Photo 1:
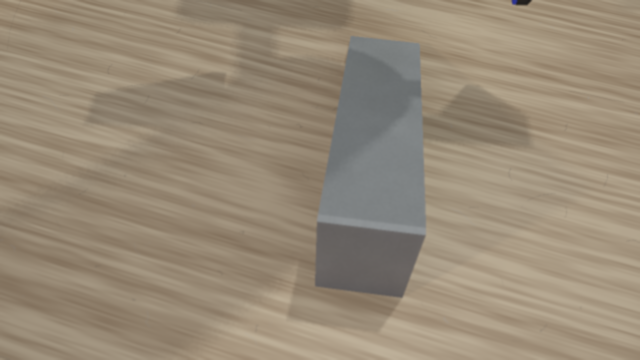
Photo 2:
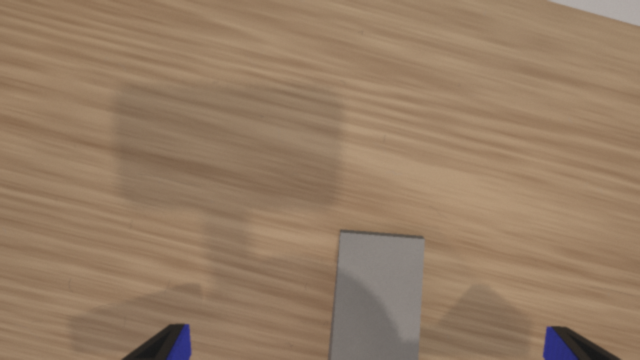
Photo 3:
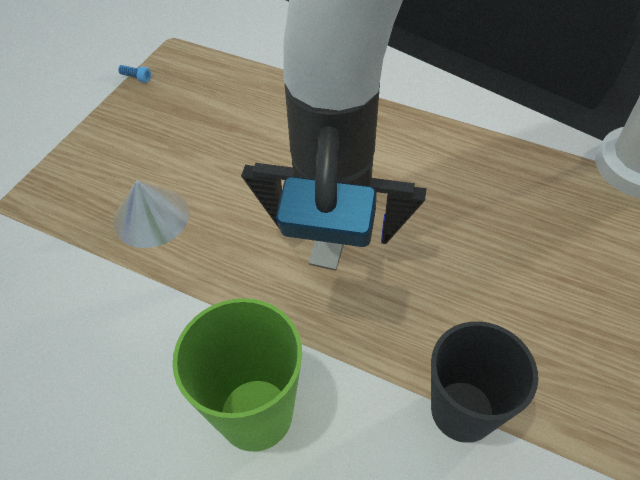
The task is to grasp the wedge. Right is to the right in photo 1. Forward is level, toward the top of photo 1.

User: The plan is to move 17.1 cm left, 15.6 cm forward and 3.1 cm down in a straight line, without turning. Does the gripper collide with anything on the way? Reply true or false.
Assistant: true
